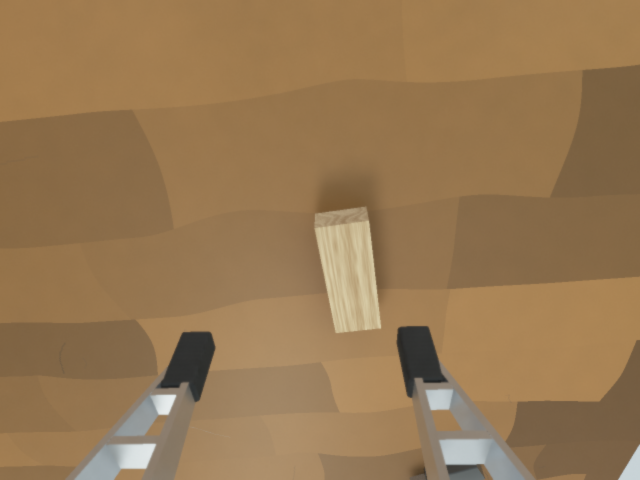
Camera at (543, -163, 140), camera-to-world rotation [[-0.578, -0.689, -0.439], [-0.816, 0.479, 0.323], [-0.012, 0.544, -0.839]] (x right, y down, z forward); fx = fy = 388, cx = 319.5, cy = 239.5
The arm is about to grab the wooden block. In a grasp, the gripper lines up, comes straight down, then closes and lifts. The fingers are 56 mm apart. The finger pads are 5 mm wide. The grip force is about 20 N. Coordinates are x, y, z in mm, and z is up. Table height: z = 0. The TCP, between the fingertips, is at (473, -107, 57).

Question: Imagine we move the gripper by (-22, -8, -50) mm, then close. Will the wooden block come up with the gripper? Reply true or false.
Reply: true

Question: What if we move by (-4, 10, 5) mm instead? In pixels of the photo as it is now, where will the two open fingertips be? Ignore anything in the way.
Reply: (195, 370) and (376, 366)

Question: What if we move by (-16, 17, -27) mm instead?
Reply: (226, 328) and (368, 325)

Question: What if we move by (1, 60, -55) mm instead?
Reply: (147, 300) and (264, 297)

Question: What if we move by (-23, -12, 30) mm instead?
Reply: (279, 460) and (498, 457)
